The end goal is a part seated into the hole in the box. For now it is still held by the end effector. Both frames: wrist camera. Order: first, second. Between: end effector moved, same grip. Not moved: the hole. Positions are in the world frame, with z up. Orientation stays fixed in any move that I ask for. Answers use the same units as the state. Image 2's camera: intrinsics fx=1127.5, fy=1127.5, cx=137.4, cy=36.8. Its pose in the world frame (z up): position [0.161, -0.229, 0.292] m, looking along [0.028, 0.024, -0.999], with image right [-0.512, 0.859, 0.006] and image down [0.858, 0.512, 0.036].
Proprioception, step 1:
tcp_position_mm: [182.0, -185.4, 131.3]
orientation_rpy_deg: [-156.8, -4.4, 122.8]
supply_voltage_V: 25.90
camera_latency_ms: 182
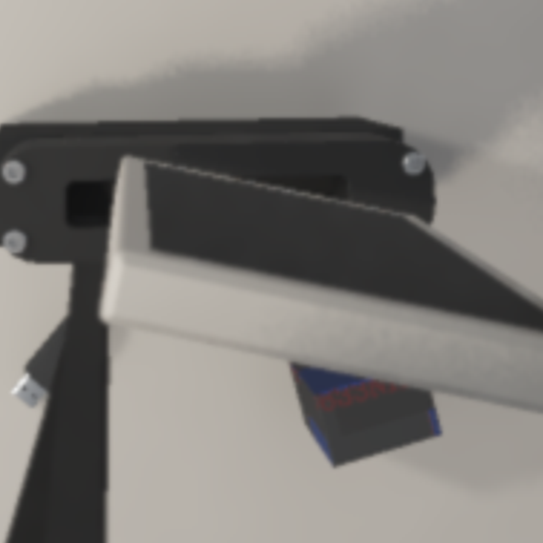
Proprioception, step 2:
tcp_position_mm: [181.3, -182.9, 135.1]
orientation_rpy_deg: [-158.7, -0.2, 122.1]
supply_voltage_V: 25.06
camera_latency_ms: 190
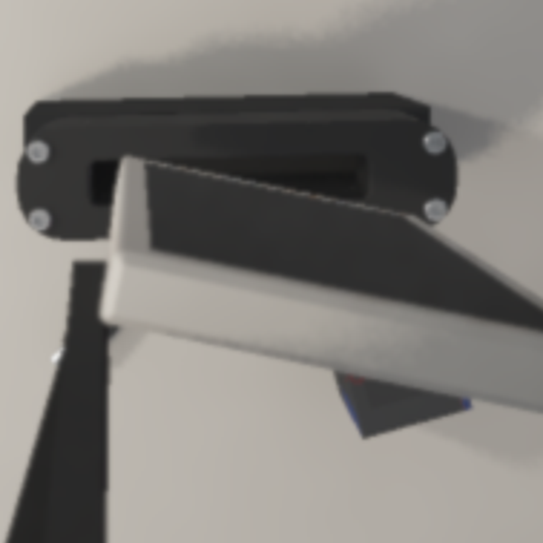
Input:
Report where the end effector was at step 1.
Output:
[182.0, -185.4, 131.3]
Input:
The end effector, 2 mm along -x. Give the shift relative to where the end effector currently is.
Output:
[-2.0, 0.0, 0.0]
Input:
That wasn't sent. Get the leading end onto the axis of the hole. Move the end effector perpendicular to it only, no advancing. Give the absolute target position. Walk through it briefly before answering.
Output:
Now at [181.3, -182.9, 135.1]
Move by [1.7, -5.6, 0.0]
x: 181.3 + 1.7 = 183.0
y: -182.9 - 5.6 = -188.5
z: 135.1 + 0.0 = 135.1
=> [183.0, -188.5, 135.1]
